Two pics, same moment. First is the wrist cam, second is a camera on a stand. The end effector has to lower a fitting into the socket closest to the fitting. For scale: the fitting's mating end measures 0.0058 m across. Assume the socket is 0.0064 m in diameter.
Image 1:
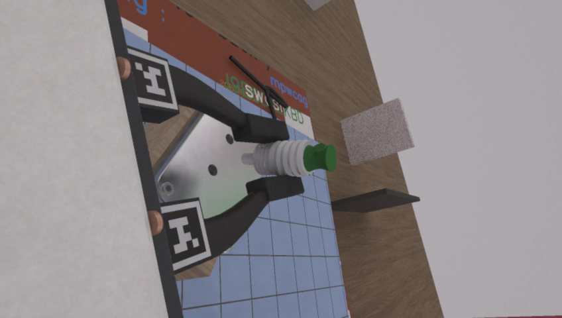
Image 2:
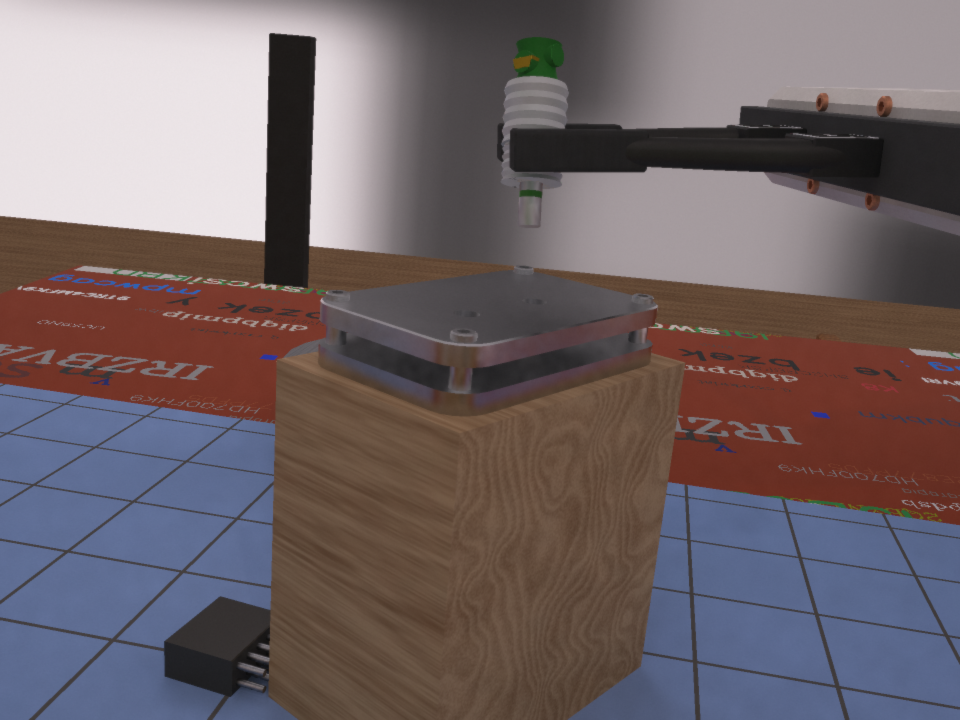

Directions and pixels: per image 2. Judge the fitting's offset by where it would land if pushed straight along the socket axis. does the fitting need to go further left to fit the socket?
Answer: no

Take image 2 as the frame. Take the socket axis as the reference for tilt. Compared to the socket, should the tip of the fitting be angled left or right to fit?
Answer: Left.

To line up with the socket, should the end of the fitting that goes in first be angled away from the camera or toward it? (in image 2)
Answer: away

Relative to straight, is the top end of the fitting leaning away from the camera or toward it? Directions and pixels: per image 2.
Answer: It leans 16 degrees away from the camera.

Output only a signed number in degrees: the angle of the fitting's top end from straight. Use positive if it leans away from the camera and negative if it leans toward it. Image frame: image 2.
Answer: 16
